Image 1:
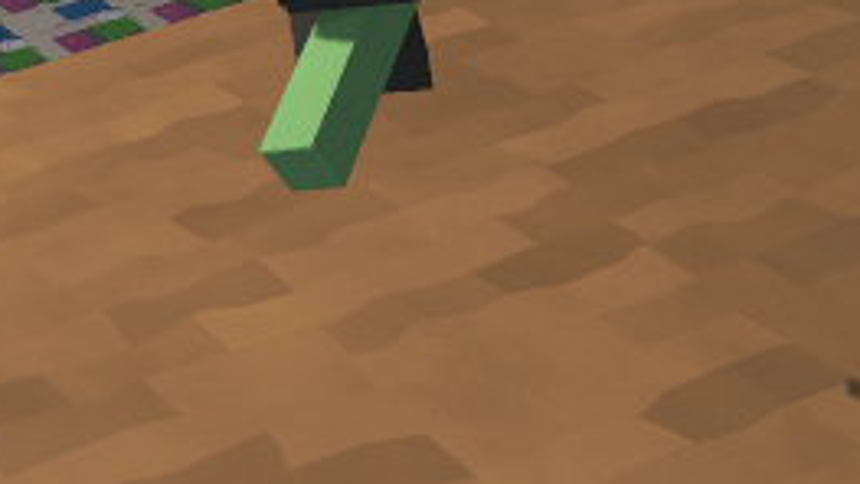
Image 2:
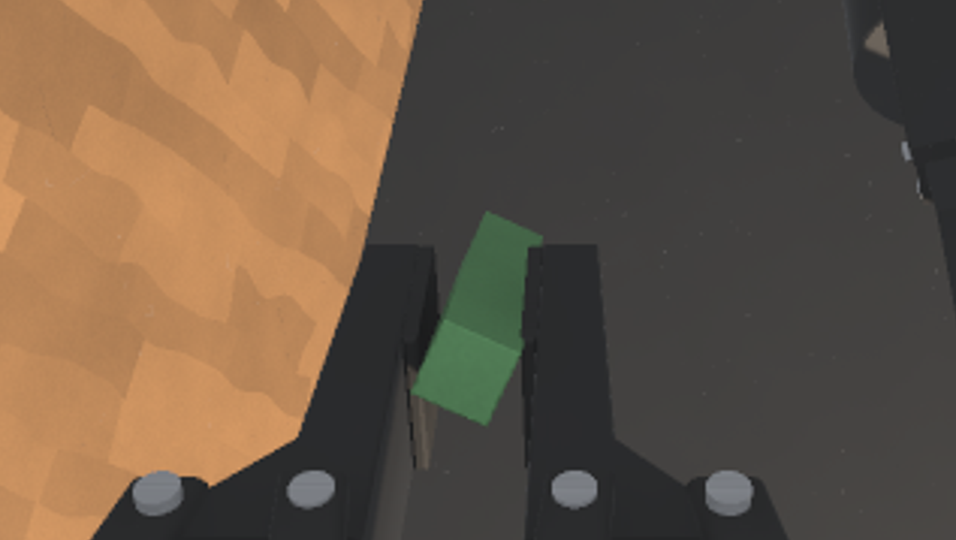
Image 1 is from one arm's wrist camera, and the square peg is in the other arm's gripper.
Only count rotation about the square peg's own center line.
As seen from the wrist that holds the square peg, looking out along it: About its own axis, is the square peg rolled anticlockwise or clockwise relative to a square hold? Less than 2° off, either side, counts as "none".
Clockwise
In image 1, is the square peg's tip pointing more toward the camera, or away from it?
Toward
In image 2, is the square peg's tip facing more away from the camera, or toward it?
Away
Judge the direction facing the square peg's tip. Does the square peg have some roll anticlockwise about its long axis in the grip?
Yes
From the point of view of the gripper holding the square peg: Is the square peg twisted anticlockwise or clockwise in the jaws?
Clockwise
